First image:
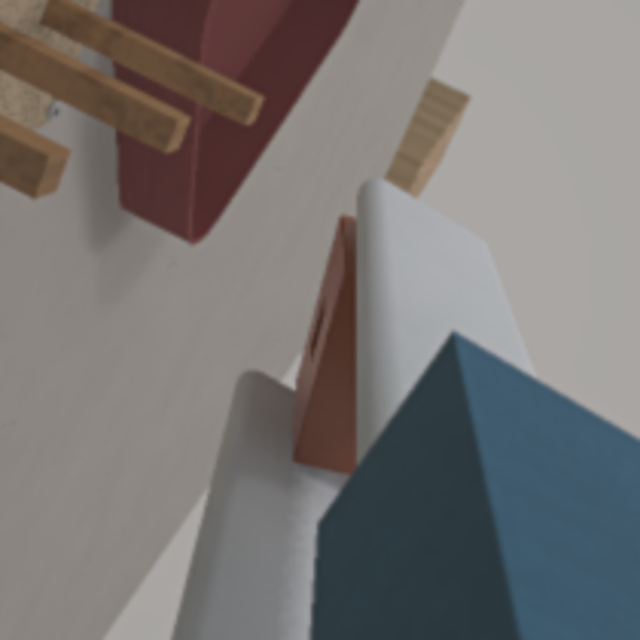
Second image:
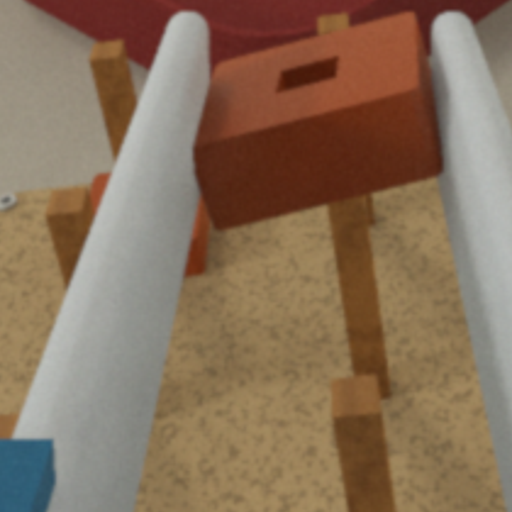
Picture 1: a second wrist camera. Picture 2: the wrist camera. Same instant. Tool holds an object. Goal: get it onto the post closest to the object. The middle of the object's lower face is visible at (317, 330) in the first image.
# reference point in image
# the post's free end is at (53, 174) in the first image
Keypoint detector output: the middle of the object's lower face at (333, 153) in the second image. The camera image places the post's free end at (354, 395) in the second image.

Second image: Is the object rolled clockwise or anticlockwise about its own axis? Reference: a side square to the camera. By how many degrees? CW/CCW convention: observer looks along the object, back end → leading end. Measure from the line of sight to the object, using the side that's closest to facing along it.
10.1° clockwise
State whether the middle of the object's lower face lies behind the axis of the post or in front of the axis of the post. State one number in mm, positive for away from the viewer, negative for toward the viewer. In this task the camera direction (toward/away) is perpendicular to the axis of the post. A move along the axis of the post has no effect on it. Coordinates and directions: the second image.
-1.6
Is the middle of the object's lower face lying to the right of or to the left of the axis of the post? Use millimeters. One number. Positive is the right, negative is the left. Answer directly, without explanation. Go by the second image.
1.9
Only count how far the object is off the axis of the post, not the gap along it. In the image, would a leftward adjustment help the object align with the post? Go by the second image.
Yes
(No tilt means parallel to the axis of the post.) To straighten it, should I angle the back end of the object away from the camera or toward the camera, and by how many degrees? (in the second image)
Toward the camera, 14.4 degrees
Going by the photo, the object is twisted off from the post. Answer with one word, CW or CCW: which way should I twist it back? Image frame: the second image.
CCW
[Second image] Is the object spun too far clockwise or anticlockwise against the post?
clockwise
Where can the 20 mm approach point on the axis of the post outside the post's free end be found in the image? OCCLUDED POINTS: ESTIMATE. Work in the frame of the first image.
(181, 240)
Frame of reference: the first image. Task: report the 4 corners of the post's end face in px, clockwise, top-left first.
(49, 156), (71, 150), (56, 191), (34, 199)
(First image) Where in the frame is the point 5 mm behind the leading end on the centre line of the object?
(354, 339)
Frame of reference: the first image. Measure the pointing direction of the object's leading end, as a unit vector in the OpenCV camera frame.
[-0.97, -0.24, -0.09]
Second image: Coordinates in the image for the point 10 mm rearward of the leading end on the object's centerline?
(308, 77)
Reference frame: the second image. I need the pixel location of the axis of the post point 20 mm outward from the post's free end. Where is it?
(337, 284)
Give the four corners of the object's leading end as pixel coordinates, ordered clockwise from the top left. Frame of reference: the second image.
(241, 135), (436, 84), (445, 176), (211, 235)
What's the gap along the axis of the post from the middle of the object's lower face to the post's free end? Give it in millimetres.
41.8 mm
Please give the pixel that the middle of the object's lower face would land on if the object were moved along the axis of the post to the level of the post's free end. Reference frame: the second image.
(370, 402)
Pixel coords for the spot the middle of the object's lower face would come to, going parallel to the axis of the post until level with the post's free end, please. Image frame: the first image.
(43, 189)
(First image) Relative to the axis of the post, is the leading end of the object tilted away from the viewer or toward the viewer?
toward
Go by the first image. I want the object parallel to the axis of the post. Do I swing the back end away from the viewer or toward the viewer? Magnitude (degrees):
9.6° toward
